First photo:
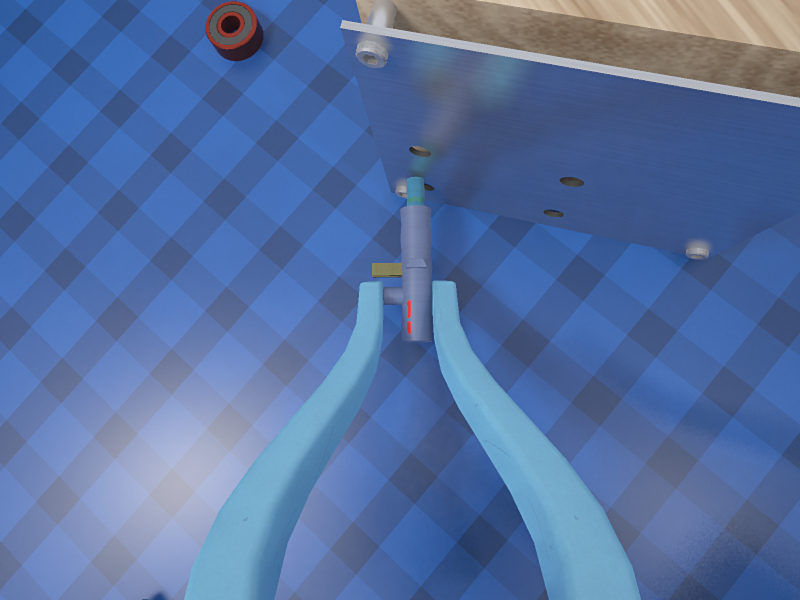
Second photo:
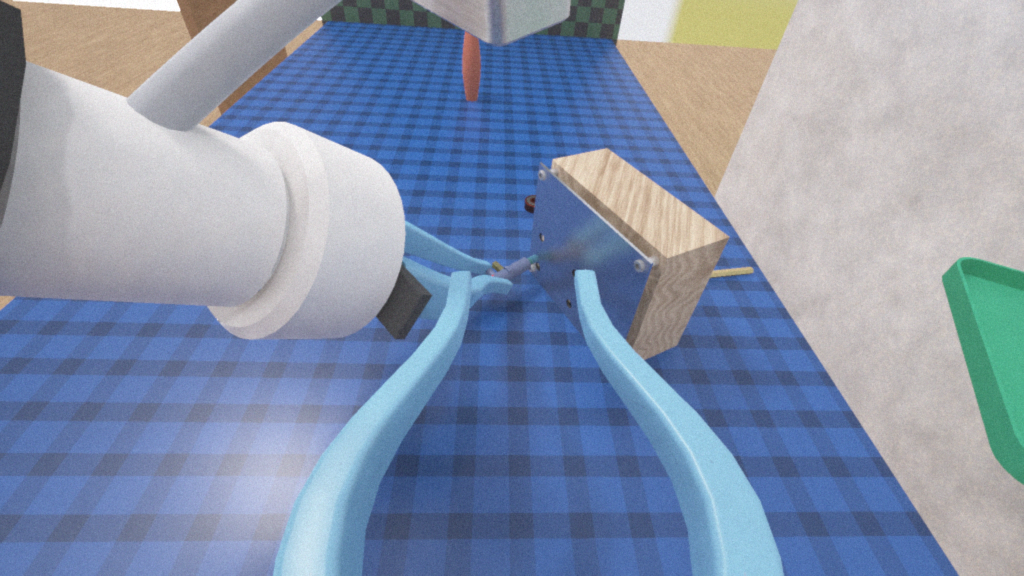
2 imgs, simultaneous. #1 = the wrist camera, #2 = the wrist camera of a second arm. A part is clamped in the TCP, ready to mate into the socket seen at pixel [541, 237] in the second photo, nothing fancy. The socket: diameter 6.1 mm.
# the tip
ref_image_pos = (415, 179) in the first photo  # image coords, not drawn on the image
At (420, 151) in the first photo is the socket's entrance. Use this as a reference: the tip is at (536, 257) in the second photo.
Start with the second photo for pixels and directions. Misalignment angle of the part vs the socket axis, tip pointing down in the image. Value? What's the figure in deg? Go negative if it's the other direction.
-11
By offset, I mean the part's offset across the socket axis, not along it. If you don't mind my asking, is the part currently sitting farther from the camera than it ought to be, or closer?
farther
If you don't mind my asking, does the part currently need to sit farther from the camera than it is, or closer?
closer
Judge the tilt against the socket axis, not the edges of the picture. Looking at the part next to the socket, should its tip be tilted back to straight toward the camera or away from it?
Its tip should be tilted back toward the camera.
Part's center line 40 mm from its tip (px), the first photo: (417, 310)
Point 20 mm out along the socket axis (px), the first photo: (401, 221)
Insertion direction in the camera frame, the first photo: [0.24, -0.96, 0.13]
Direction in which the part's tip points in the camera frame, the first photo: [-0.01, -0.99, 0.15]
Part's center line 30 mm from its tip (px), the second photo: (504, 276)
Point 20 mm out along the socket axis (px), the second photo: (515, 244)
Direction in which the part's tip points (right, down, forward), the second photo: [0.73, -0.44, 0.52]
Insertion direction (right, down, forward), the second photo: [0.88, -0.28, 0.38]
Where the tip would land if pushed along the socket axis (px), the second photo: (537, 257)
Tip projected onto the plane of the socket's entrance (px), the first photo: (415, 177)
